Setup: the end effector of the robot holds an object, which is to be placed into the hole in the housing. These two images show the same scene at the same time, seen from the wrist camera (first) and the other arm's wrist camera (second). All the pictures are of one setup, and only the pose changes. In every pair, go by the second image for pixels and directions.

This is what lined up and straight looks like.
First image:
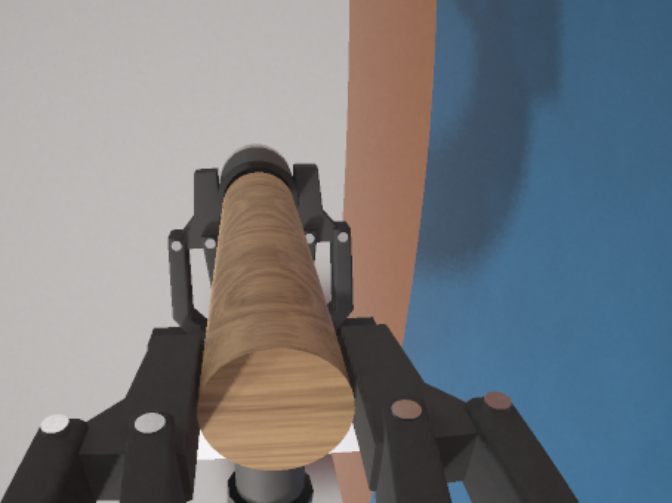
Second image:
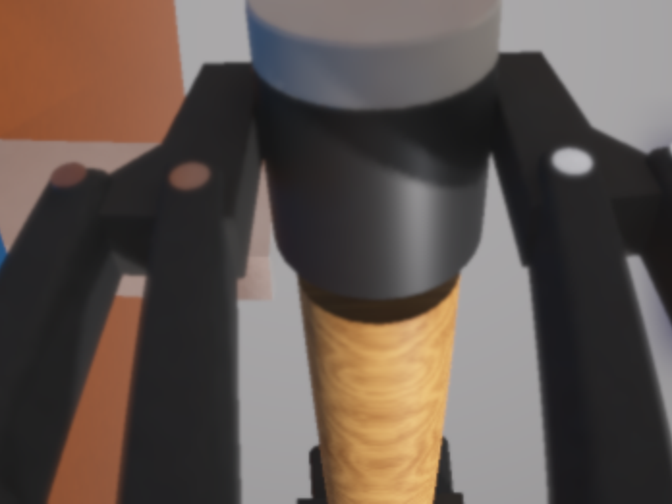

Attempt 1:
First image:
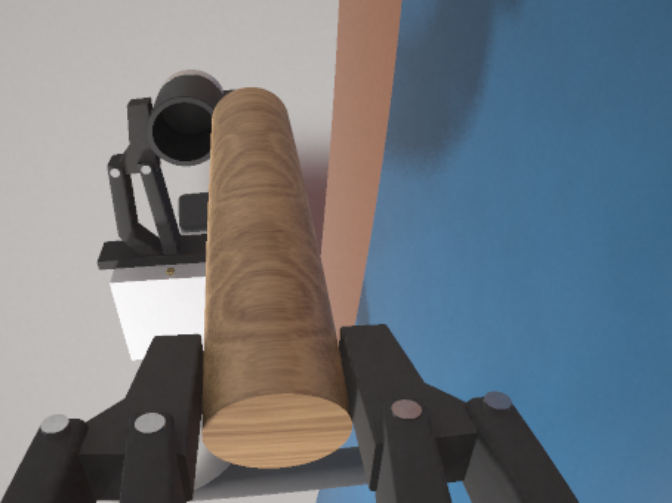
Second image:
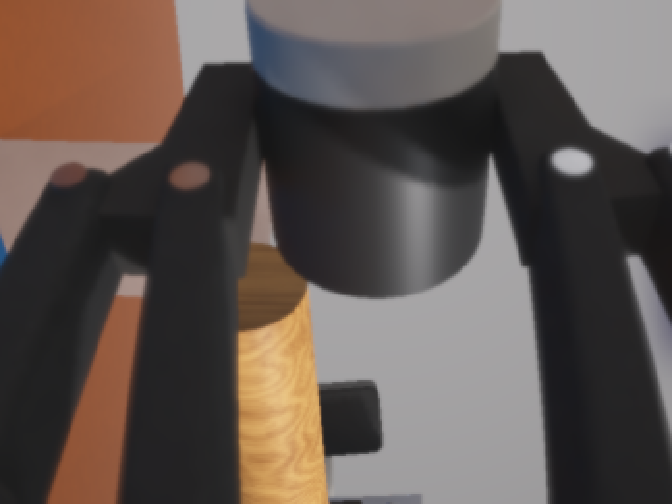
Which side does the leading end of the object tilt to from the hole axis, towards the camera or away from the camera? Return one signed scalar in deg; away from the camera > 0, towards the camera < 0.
4
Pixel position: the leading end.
[240, 284]
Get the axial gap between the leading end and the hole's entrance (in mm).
29.2 mm

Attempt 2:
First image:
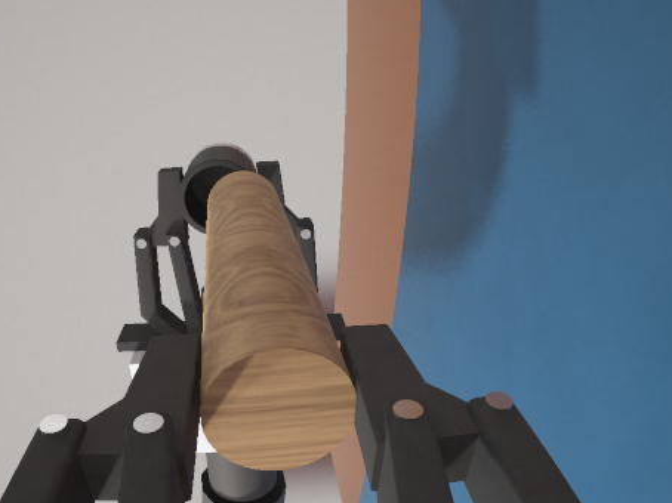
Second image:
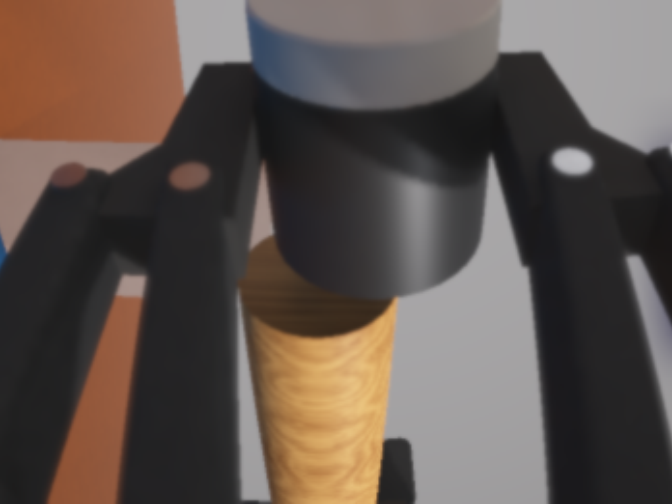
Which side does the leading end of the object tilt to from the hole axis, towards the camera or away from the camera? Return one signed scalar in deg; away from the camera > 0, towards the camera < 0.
0
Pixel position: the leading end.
[318, 276]
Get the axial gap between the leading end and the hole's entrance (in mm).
12.0 mm

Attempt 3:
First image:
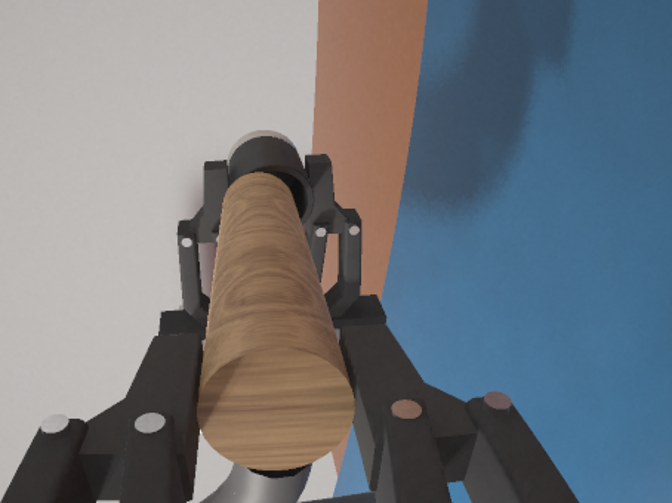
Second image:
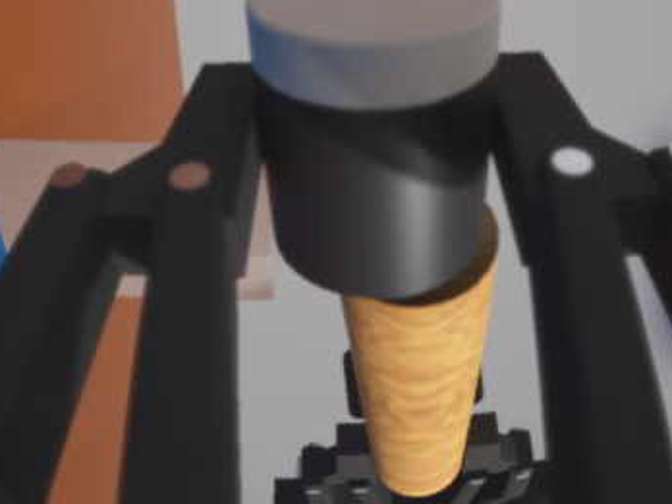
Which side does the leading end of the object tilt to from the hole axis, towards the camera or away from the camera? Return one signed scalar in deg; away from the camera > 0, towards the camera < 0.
-12
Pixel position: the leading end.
[414, 234]
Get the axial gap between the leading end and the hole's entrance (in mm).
3.0 mm

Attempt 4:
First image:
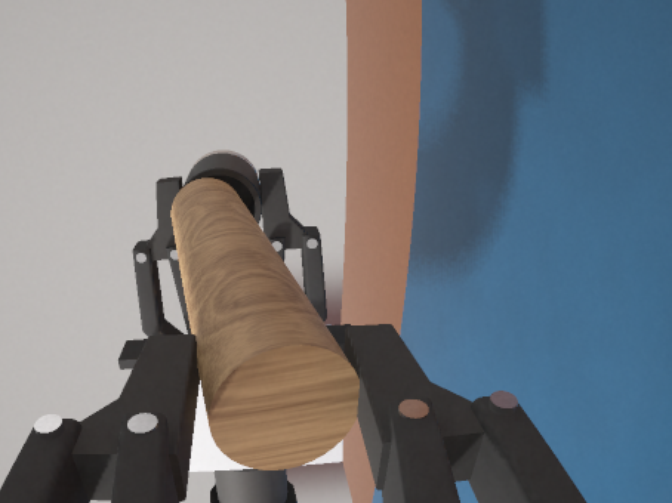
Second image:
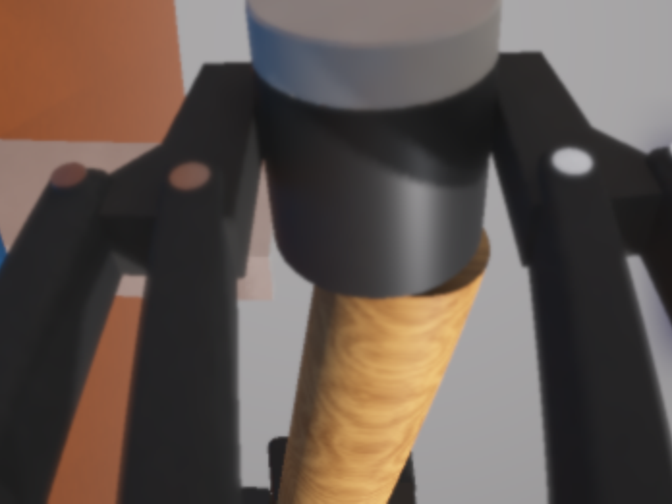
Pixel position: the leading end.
[408, 234]
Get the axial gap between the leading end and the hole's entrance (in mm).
2.6 mm

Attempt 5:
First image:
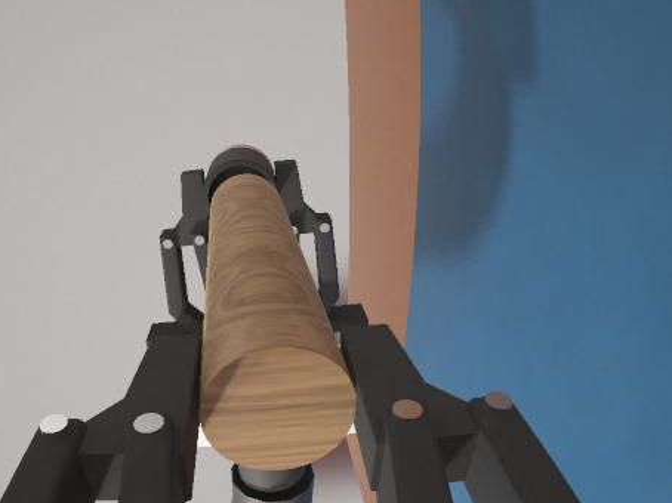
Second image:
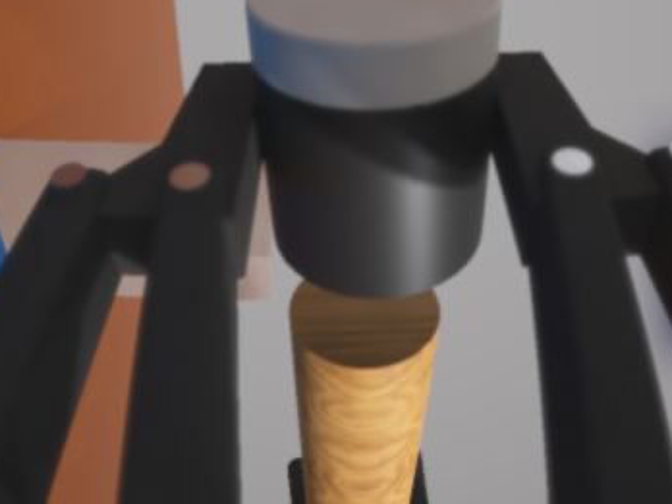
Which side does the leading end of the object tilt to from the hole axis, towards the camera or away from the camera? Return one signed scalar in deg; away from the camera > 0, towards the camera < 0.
0
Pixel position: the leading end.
[364, 309]
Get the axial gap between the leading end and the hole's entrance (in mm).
22.3 mm
